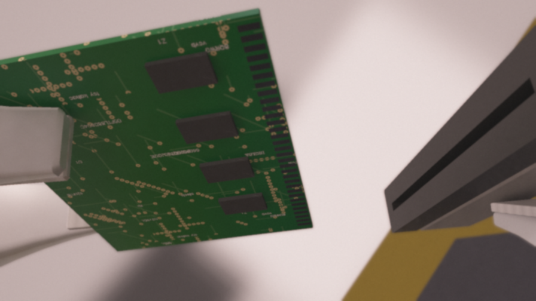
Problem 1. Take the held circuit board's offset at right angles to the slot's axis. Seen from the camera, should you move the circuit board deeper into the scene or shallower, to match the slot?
Shallower
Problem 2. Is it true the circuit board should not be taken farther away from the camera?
Yes
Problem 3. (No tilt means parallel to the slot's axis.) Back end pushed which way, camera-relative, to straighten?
Toward the camera.
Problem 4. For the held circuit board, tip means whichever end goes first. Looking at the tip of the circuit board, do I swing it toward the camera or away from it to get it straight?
Away
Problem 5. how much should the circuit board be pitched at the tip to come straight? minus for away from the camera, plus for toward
-10°
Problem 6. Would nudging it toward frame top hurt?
Yes
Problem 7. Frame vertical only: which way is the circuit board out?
Toward the top
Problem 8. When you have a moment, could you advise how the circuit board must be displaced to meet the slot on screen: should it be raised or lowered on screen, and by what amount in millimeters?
Lowered, 6.7 mm
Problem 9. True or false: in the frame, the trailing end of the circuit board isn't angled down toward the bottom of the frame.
False
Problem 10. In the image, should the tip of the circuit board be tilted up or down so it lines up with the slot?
down
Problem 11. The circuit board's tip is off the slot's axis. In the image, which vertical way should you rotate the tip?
Down
